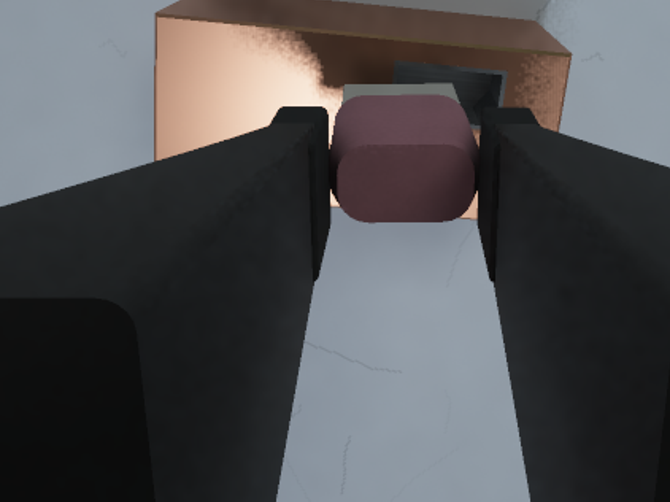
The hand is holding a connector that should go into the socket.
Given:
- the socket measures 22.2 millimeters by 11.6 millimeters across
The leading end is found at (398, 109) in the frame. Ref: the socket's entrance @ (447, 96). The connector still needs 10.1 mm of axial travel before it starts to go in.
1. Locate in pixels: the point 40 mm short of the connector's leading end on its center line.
(405, 183)
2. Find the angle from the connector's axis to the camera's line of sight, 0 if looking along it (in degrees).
16°
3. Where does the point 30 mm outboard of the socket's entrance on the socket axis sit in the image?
(459, 139)
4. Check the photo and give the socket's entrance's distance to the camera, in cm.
16.6 cm
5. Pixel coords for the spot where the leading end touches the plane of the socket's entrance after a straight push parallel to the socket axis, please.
(397, 97)
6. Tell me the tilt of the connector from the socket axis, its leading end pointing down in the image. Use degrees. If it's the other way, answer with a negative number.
-1
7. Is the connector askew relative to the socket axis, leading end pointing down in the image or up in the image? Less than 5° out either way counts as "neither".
neither
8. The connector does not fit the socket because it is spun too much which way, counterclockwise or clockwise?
counterclockwise
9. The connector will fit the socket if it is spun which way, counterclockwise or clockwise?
clockwise
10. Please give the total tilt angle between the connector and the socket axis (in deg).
1°
